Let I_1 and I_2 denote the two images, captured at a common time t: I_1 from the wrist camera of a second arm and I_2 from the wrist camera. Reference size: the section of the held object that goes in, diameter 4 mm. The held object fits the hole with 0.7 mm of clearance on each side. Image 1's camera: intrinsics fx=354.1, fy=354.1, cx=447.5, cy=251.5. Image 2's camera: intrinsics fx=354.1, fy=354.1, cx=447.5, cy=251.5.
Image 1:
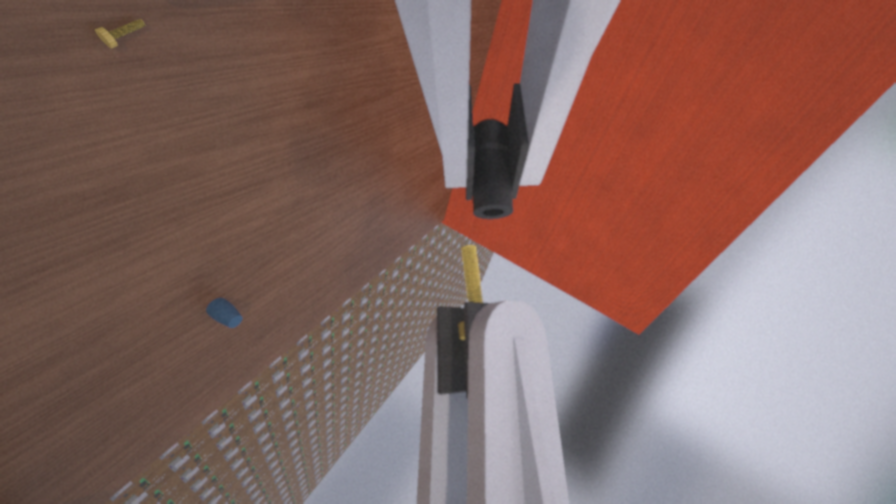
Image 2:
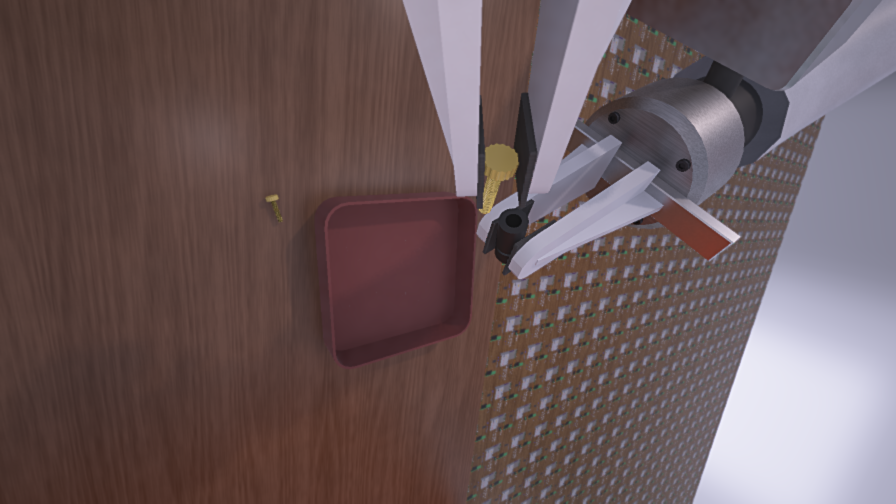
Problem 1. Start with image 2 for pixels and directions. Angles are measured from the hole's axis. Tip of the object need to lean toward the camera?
No
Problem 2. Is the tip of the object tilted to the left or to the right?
The tip is tilted to the left.
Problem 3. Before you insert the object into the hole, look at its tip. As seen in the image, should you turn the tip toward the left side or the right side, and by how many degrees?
The right side, 8 degrees
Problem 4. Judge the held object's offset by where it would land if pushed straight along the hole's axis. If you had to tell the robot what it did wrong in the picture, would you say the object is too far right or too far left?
I'd say it's too far left.
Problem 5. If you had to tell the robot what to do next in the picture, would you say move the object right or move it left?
I'd say move it right.
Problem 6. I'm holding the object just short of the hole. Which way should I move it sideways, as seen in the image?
Right.
